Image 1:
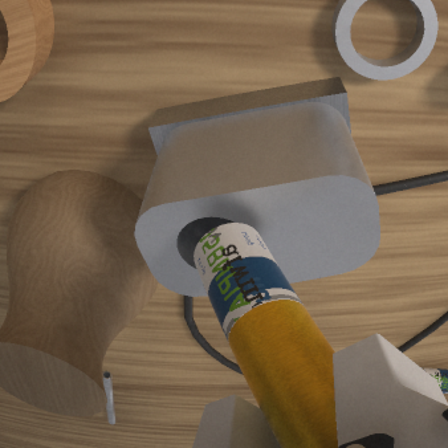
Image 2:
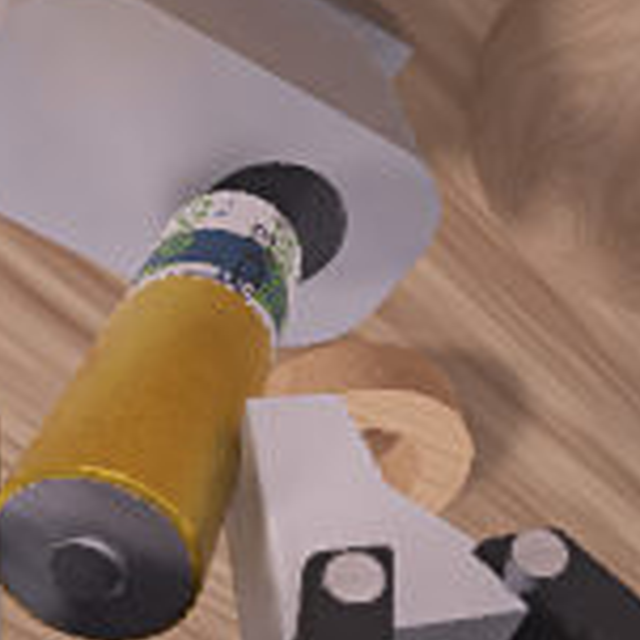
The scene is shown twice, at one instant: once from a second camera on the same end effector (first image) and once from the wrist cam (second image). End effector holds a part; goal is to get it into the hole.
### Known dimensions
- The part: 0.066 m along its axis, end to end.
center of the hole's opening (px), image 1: (215, 247)
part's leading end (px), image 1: (227, 250)
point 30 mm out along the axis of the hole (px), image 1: (210, 337)
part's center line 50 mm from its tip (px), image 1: (319, 415)
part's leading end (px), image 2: (231, 256)
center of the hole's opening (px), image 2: (269, 229)
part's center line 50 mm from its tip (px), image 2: (136, 464)
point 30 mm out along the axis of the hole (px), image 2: (298, 378)
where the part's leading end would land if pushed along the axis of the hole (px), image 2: (227, 231)
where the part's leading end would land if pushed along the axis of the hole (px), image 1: (228, 235)
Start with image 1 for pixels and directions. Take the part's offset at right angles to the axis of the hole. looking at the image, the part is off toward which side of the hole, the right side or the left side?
the right side
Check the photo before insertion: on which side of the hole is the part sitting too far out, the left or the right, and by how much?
The right, 3.4 mm
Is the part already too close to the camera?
Yes
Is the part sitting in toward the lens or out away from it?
in
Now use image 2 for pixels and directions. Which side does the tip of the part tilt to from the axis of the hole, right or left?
right
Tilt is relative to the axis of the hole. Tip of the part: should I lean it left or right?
Left.
